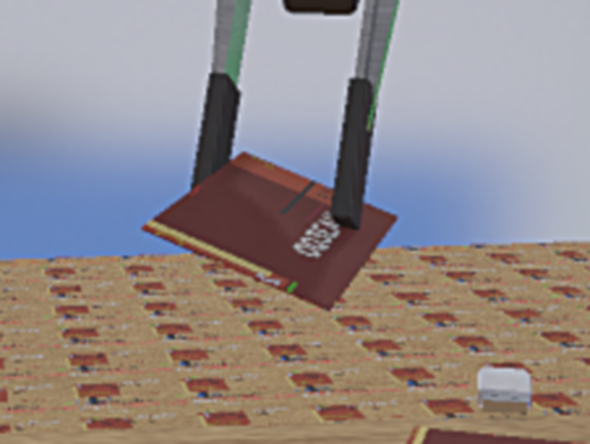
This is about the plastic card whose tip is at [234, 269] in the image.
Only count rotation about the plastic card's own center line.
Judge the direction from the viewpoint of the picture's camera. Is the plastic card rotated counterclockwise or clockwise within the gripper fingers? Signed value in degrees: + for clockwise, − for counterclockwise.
19.8

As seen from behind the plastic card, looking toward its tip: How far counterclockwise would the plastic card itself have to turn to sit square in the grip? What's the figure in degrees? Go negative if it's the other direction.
-19.8
